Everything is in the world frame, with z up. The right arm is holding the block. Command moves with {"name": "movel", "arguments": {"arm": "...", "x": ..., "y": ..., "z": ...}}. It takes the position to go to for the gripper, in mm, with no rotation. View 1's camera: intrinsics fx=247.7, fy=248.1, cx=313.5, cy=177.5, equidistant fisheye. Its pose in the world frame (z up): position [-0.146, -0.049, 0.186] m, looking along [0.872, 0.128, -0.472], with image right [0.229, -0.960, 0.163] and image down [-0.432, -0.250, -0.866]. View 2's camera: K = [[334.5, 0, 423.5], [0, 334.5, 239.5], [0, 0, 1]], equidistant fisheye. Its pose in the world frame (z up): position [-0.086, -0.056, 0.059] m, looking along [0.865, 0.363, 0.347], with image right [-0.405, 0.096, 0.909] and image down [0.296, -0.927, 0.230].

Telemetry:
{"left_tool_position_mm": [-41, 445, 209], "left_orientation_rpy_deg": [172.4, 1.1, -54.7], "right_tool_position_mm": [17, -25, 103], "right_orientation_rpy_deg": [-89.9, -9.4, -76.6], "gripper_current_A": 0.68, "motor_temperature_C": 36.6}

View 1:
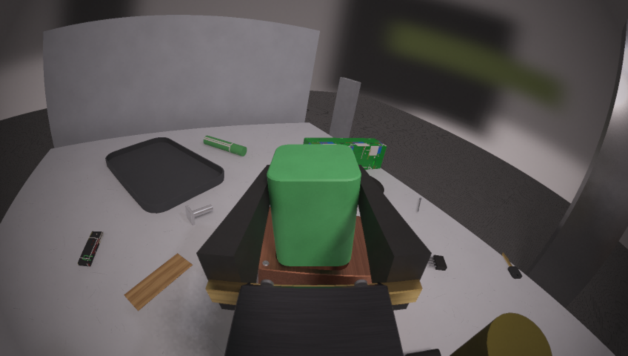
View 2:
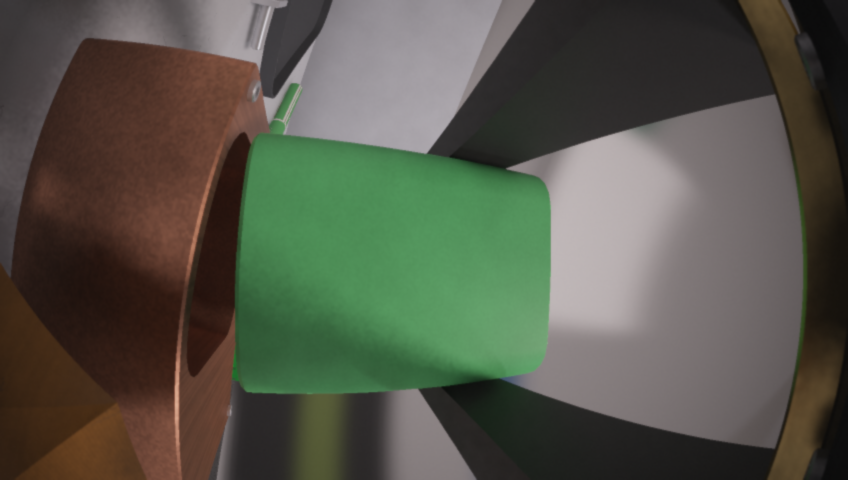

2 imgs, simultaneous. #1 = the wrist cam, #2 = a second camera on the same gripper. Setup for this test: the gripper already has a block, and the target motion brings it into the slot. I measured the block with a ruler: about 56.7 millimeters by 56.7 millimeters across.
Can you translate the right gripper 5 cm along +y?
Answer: {"name": "movel", "arguments": {"arm": "right", "x": 17, "y": 25, "z": 103}}
